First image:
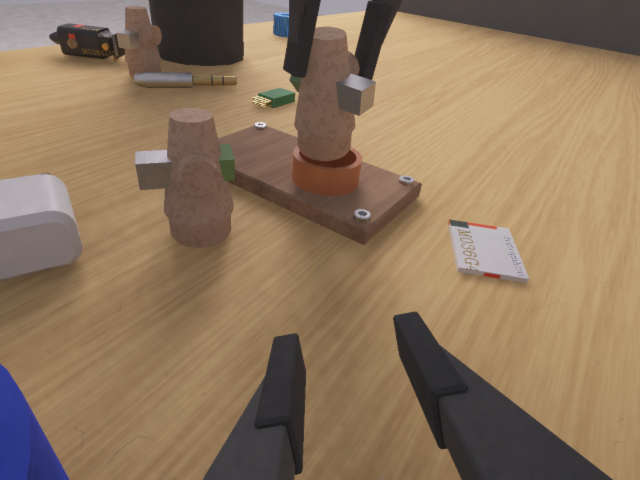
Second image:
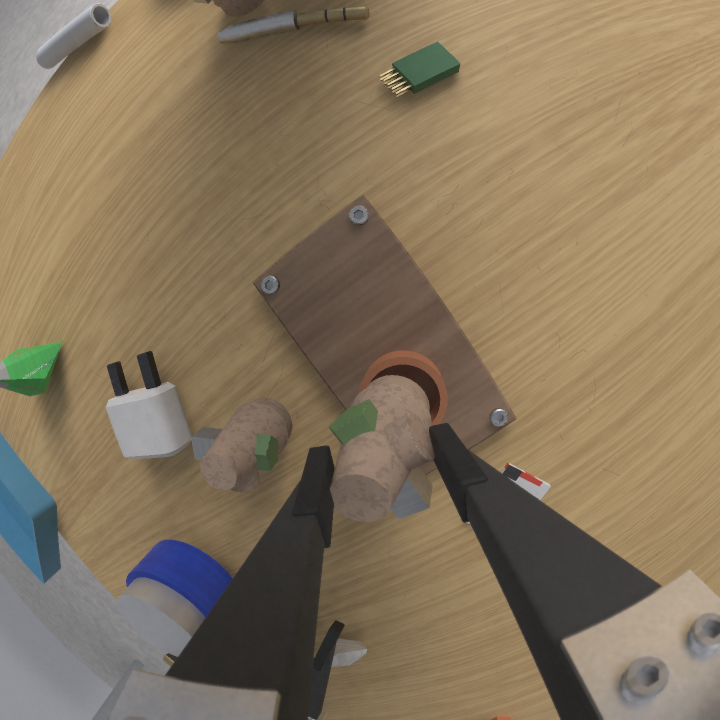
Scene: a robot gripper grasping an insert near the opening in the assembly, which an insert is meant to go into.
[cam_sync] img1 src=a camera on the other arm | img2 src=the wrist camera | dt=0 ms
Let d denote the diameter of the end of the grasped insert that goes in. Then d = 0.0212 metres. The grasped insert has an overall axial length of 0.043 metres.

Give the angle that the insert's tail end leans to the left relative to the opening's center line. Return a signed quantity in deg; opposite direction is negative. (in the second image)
7

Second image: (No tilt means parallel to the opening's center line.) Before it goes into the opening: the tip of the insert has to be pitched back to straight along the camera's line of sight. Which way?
Away from the lens

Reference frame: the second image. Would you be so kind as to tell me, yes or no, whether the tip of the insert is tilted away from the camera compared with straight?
No
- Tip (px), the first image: (324, 146)
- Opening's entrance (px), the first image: (328, 154)
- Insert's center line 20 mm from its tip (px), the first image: (325, 99)
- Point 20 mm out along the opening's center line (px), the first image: (333, 105)
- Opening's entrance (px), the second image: (402, 401)
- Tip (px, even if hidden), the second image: (395, 406)
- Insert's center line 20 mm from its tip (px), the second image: (382, 440)
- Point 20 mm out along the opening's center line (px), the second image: (401, 425)
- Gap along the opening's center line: 4 mm
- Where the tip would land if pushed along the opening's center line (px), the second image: (395, 402)
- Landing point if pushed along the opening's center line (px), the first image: (323, 155)

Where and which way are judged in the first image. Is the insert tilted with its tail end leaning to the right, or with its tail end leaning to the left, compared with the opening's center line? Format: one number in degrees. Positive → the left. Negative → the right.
4
